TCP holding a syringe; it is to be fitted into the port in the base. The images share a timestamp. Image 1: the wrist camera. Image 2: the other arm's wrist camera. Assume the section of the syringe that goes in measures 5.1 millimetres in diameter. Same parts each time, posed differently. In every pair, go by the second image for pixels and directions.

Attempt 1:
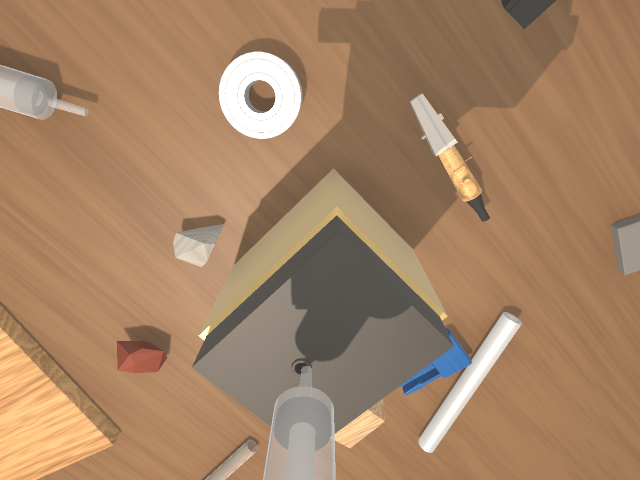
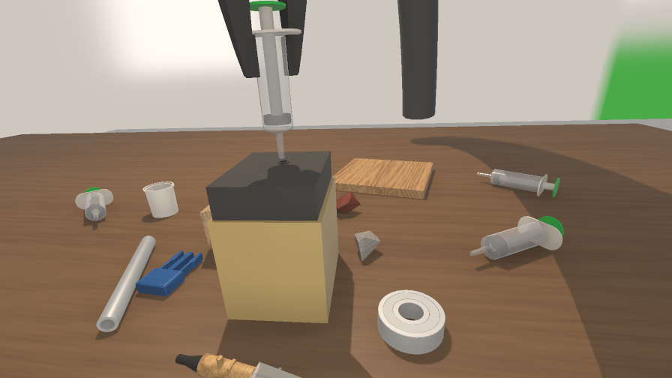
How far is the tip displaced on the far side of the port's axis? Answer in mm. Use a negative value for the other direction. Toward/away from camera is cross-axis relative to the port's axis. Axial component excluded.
-3
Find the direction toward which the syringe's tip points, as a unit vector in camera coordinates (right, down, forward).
[0.05, 0.93, 0.37]
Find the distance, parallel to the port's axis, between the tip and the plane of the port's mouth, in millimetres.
3 mm

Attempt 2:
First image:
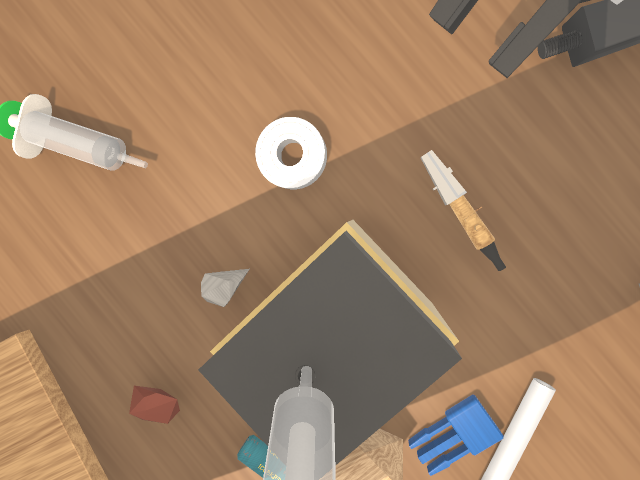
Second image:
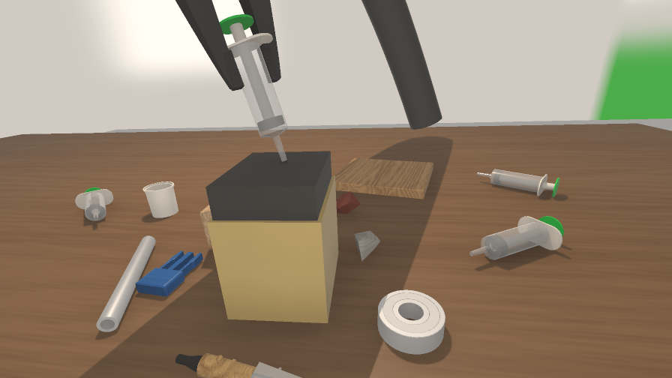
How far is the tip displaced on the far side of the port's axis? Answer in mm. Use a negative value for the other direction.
-3
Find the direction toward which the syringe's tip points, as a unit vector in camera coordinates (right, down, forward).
[0.31, 0.93, 0.19]
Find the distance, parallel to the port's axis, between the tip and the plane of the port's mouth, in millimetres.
1 mm

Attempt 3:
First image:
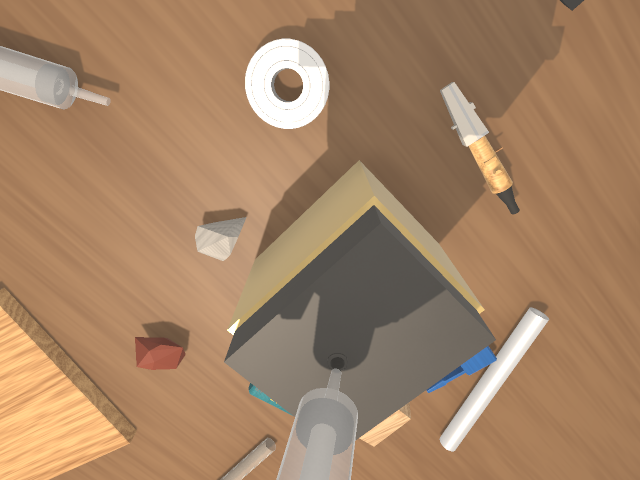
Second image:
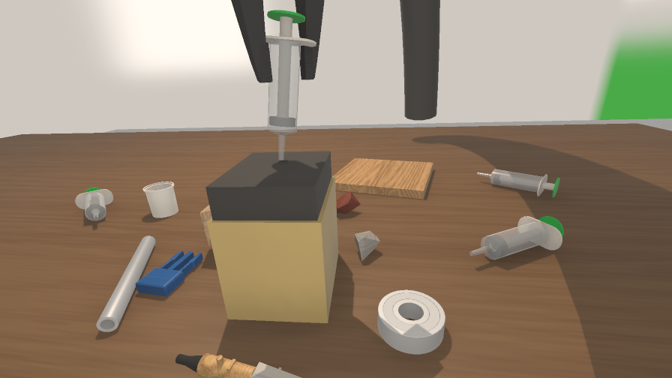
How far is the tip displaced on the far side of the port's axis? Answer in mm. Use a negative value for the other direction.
4
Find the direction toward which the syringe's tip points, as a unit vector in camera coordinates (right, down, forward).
[-0.08, 0.96, 0.28]
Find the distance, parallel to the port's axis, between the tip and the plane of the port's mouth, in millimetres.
0 mm

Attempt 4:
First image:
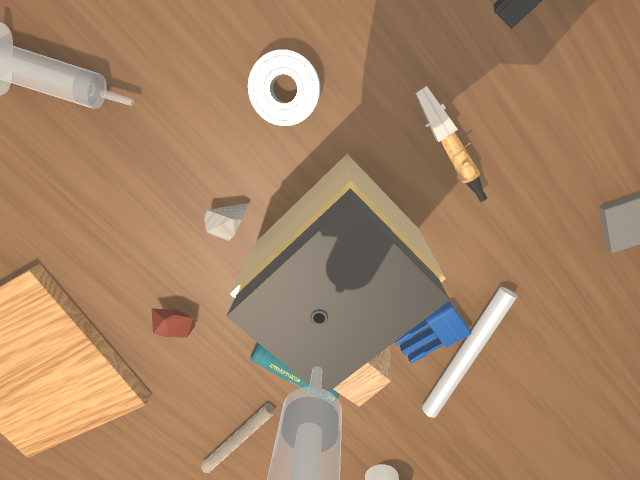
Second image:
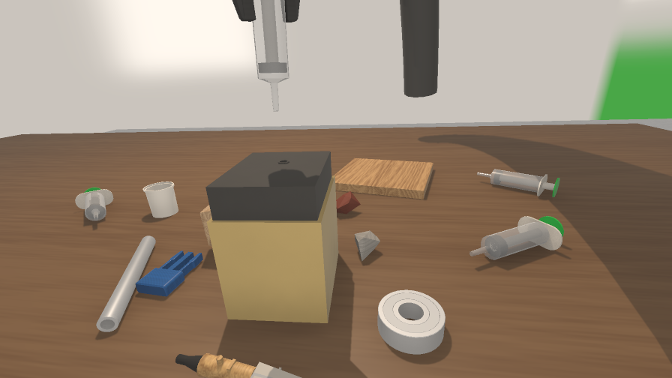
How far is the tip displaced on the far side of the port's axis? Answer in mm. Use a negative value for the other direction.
1
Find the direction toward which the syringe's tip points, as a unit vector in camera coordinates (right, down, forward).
[0.02, 0.94, 0.35]
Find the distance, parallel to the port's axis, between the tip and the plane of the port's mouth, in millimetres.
37 mm

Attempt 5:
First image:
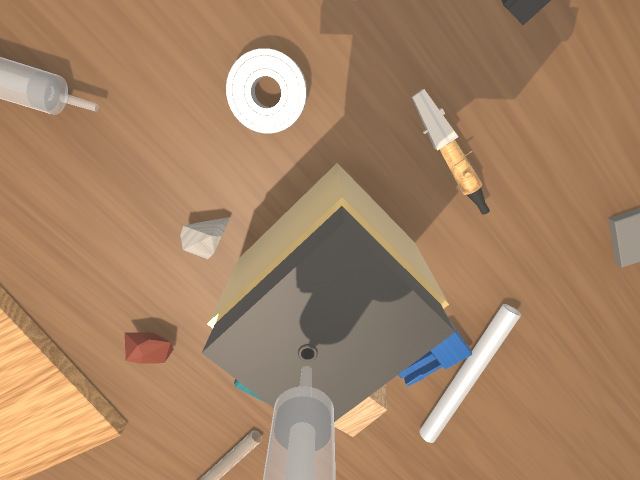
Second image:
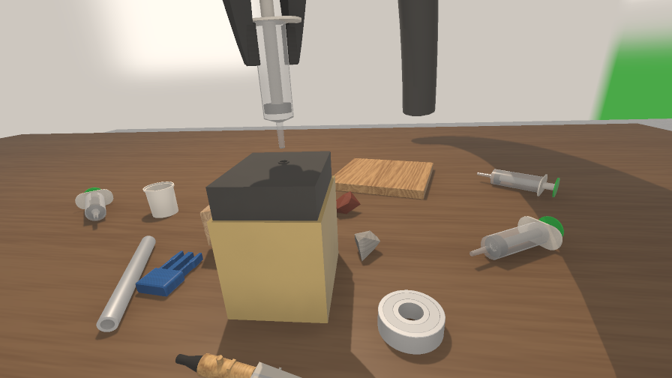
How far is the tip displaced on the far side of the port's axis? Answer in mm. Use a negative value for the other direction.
0
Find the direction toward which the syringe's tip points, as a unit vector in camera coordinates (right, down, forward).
[0.05, 0.93, 0.37]
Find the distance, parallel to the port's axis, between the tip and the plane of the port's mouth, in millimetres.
10 mm

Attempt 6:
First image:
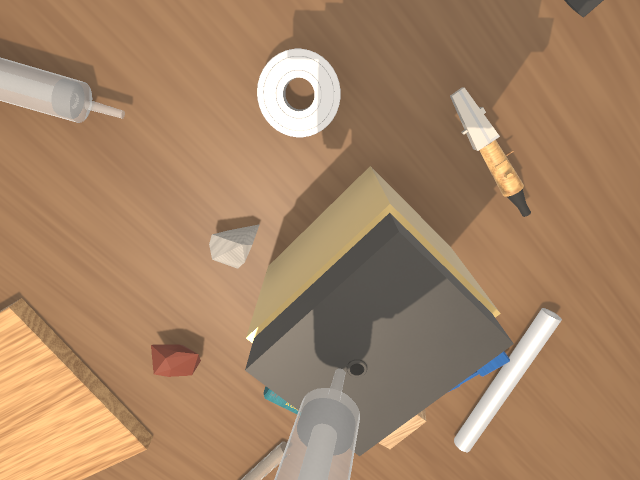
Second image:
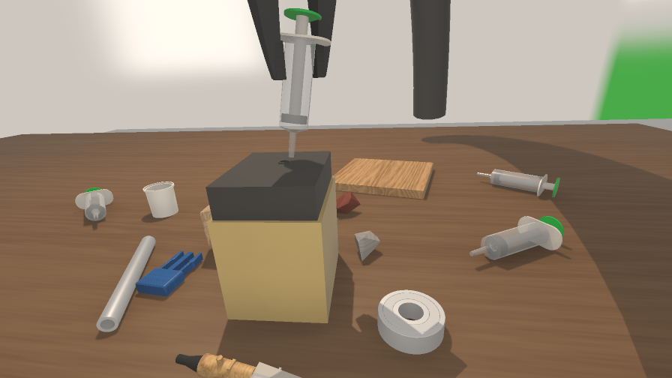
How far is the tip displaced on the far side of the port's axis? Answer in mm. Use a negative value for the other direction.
3
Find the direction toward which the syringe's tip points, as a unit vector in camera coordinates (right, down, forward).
[-0.11, 0.96, 0.25]
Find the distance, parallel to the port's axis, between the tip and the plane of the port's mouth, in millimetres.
2 mm
